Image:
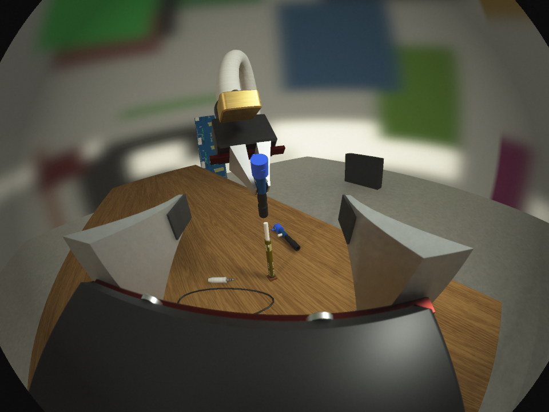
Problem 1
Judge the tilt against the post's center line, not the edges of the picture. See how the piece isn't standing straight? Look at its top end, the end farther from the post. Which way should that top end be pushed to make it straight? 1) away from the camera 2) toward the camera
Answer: 1
